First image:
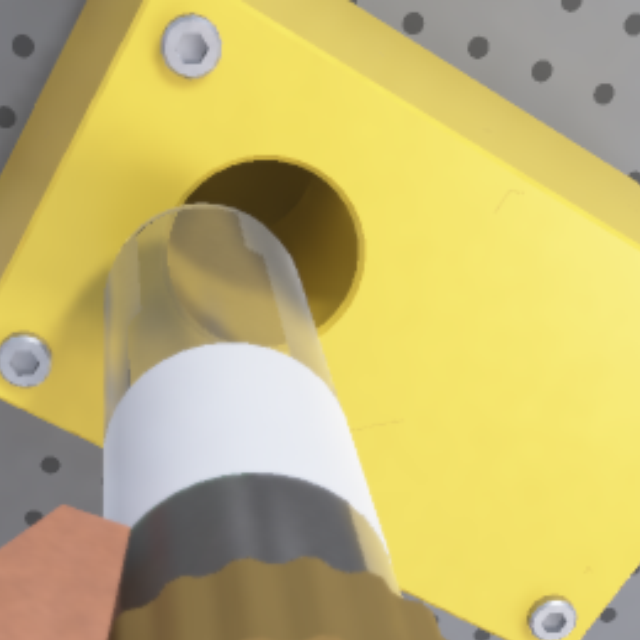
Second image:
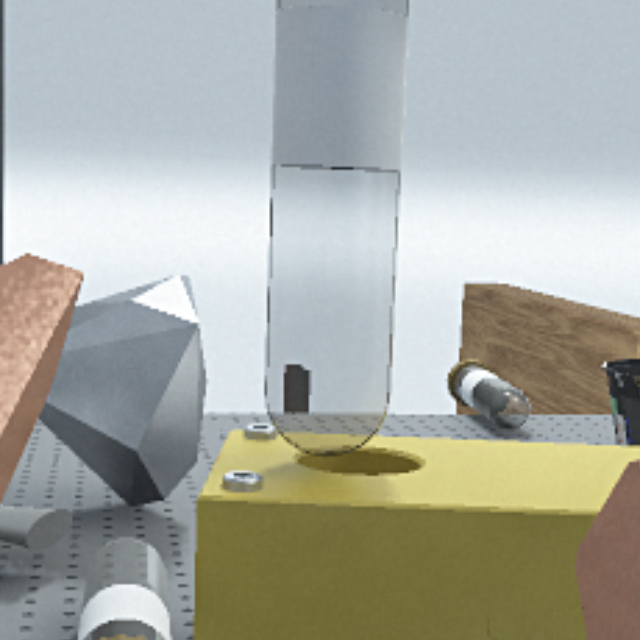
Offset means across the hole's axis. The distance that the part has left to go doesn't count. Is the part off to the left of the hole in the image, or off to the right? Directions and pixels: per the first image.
It's off to the left.
